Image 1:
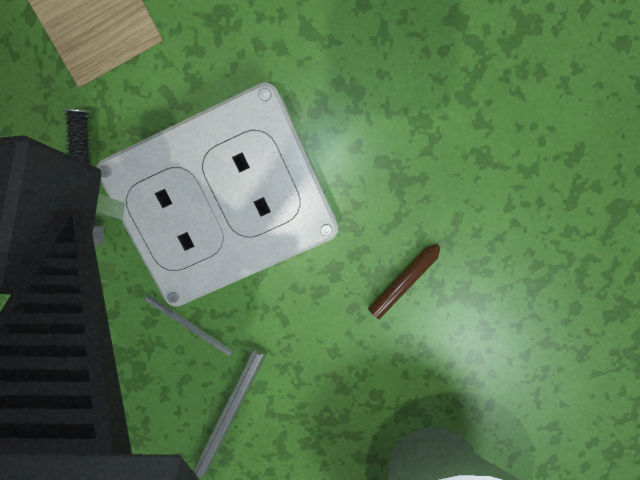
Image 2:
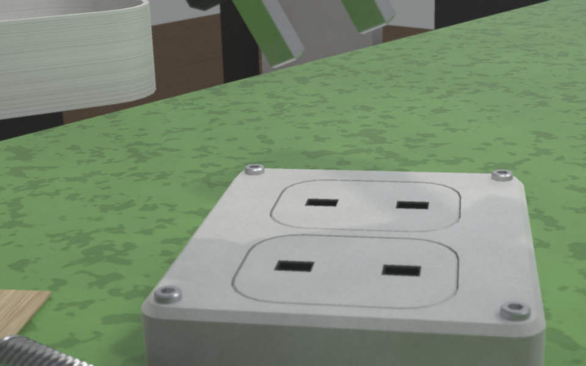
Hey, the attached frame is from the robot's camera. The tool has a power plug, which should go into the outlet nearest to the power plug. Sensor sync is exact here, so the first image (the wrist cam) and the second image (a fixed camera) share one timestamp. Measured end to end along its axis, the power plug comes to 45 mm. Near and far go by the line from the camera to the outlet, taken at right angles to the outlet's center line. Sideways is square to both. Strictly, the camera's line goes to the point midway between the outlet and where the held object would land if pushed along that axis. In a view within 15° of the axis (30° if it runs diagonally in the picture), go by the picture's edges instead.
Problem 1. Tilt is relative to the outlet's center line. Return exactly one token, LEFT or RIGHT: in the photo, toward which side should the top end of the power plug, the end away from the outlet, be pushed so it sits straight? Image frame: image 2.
RIGHT
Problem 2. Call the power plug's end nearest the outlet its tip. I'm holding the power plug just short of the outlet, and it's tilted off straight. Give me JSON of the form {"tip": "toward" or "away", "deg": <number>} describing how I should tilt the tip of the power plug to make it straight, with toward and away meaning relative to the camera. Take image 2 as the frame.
{"tip": "toward", "deg": 3}
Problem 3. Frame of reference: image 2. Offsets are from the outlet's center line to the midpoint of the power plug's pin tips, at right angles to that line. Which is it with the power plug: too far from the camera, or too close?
Too close to the camera, 5 mm.
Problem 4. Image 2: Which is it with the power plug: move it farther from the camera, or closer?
Move it farther from the camera, 5 mm.
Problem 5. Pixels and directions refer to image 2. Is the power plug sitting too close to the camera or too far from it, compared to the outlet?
Too close
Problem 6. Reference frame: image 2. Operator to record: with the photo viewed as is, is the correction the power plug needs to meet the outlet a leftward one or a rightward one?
Rightward
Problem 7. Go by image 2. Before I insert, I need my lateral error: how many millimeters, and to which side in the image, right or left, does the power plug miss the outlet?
2 mm, left
